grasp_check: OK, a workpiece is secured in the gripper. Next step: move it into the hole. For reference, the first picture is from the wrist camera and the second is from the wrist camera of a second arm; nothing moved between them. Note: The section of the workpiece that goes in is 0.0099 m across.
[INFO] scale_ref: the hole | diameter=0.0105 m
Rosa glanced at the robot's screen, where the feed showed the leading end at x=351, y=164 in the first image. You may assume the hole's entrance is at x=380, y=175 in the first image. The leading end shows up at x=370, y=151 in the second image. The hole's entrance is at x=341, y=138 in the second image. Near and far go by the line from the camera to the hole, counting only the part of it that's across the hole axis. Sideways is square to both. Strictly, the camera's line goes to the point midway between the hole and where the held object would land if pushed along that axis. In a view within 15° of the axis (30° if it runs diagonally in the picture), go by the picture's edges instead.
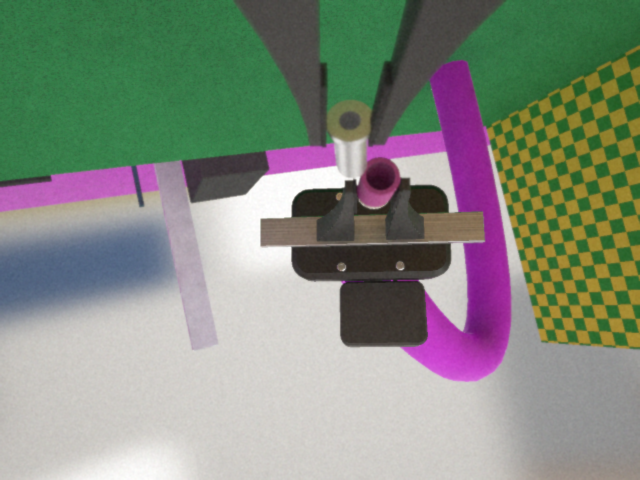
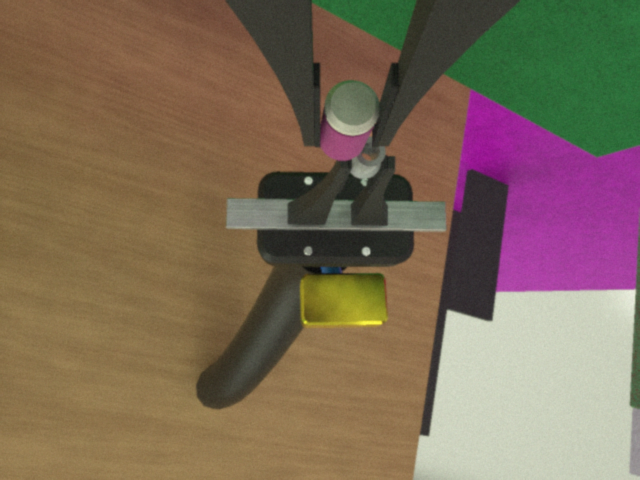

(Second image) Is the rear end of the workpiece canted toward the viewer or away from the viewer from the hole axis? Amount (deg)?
11 deg away

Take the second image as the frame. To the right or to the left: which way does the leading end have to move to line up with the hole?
Left

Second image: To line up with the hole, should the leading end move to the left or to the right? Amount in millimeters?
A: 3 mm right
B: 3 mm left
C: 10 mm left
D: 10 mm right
C

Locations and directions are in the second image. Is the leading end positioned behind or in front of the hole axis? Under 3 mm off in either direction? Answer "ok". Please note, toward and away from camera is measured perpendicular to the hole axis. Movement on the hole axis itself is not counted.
Behind
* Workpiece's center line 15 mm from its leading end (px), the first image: x=350, y=141
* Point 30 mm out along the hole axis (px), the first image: x=393, y=147
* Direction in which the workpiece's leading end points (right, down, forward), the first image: [0.08, 0.32, 0.95]
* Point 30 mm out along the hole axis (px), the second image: x=332, y=167
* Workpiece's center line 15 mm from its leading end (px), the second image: x=366, y=157
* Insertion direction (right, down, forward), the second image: [0.07, -0.14, -0.99]
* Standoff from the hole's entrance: 12 mm
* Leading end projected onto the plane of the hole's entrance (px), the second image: x=378, y=138
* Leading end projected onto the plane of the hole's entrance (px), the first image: x=349, y=175

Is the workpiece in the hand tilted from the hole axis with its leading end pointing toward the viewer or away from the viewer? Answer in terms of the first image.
Toward

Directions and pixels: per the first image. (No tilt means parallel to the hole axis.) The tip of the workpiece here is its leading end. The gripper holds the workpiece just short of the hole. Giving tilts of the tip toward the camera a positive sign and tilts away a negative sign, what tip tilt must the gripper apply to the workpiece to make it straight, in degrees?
-9°
